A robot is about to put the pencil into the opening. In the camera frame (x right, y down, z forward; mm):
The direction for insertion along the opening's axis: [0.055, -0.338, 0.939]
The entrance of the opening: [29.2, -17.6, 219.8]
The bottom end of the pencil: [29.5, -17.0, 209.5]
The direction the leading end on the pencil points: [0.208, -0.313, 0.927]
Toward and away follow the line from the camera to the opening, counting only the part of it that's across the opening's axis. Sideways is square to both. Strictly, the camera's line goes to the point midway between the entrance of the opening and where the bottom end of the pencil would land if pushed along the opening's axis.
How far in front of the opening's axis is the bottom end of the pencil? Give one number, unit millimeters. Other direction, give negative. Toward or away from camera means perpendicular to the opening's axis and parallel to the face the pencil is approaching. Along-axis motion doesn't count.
3
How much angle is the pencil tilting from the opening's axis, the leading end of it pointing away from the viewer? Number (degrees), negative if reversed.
4
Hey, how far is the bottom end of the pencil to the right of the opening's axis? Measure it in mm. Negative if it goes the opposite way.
2
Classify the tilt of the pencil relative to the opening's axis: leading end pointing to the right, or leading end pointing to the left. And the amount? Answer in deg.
8° right
